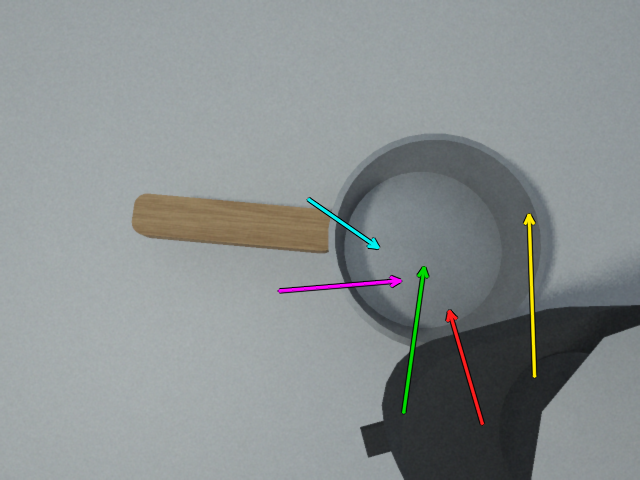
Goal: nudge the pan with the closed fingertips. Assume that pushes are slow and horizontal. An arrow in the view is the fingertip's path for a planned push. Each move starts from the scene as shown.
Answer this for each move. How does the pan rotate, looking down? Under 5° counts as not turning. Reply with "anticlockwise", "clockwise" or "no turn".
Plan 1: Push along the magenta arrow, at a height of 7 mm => anticlockwise
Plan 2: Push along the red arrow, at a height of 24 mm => no turn
